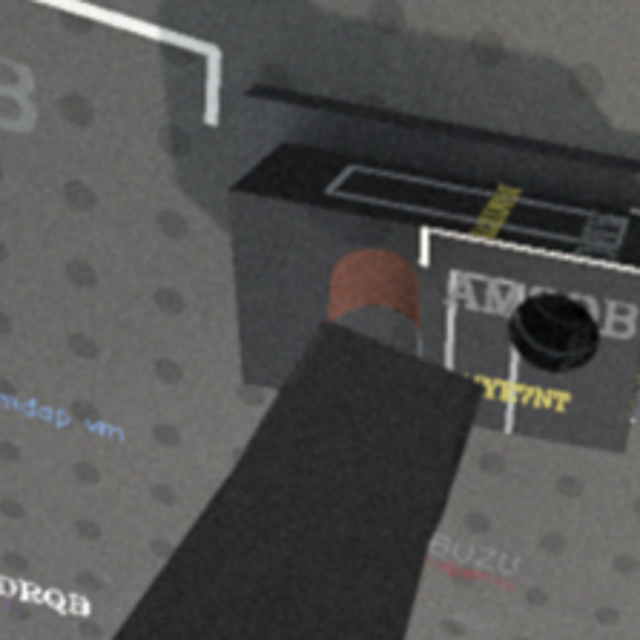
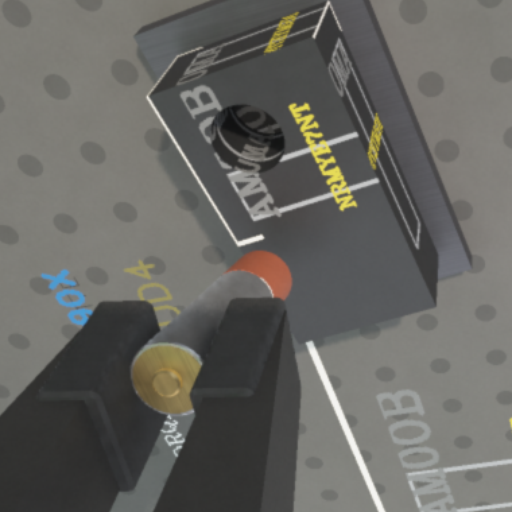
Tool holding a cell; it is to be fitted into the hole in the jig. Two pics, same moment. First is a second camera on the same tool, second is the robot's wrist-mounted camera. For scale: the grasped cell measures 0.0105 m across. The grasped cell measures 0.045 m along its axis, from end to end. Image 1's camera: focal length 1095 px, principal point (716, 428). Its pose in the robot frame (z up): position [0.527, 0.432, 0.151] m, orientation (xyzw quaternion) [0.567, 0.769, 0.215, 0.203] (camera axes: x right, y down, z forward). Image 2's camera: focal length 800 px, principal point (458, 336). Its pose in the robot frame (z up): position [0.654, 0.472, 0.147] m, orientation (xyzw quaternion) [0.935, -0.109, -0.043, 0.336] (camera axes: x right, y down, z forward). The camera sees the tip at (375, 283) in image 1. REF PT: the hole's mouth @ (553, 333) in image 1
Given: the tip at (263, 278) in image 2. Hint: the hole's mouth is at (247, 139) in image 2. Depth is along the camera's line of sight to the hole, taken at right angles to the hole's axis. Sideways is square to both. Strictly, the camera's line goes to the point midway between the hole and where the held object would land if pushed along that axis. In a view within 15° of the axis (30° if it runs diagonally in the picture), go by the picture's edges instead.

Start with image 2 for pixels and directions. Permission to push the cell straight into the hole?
No. Tilt the cell's back end 10° right and 16° to the far side, pivoting on its tip. Shift the cell 11 mm left and 20 mm to the near side. Then slide it straight in.
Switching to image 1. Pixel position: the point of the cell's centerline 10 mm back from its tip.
(374, 329)
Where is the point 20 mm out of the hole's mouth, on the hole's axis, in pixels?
(522, 414)
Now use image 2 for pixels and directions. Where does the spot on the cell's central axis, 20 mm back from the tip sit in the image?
(228, 316)
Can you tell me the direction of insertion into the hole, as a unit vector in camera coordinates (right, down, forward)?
[0.01, -0.64, 0.77]
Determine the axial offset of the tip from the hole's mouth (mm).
8
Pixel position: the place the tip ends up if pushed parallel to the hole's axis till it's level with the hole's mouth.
(271, 254)
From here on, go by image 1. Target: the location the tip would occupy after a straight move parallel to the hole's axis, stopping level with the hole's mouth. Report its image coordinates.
(394, 256)
